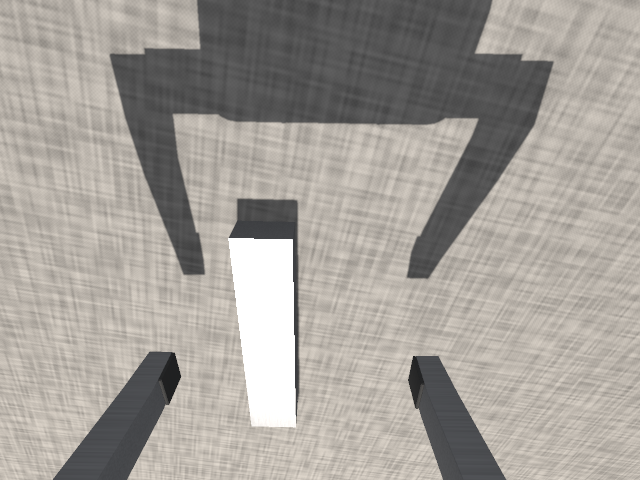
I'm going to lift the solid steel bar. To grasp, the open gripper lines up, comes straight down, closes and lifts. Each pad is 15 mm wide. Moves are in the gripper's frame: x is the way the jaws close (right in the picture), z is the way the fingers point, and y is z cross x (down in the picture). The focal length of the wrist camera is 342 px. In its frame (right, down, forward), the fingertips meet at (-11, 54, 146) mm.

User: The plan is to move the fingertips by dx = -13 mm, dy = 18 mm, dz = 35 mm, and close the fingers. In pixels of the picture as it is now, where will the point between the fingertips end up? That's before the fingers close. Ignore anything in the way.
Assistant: (275, 336)

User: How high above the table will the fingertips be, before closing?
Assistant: 6 mm

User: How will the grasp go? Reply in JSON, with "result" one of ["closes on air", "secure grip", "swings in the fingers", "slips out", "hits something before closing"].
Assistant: {"result": "secure grip"}

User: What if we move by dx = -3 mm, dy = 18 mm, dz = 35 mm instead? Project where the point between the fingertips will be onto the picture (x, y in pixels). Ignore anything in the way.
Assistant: (293, 337)
